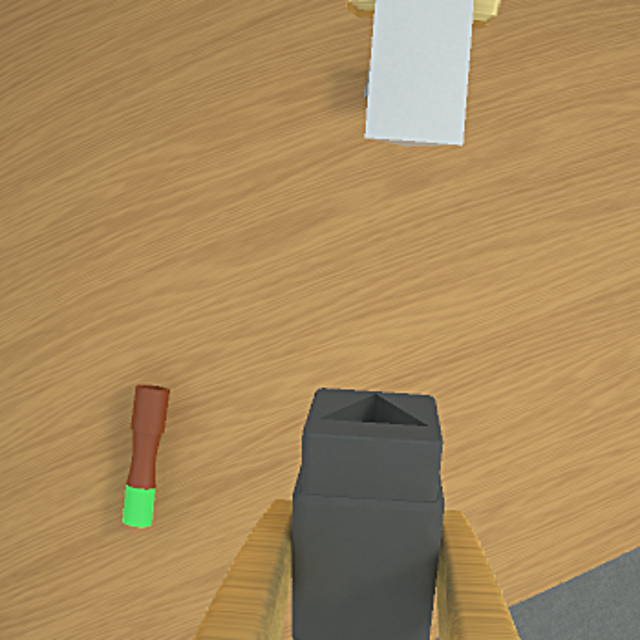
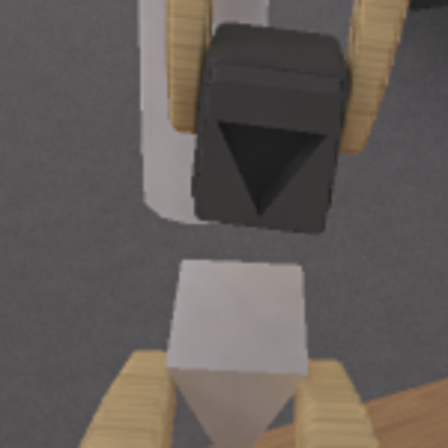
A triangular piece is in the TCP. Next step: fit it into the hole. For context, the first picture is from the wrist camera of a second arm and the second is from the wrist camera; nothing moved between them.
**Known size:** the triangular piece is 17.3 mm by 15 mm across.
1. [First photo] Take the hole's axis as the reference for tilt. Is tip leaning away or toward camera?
toward
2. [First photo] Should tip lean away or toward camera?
away
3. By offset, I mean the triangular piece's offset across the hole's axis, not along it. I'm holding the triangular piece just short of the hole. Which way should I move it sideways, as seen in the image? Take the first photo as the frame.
Left.
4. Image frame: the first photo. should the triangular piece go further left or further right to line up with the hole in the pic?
further left
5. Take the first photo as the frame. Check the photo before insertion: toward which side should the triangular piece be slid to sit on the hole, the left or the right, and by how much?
The left, 3 mm
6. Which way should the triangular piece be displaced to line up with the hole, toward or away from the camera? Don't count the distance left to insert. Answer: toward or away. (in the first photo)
toward
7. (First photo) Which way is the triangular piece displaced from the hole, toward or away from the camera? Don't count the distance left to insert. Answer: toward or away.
away
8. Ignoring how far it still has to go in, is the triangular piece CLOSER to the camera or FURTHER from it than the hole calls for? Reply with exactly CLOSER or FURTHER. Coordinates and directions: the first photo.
FURTHER
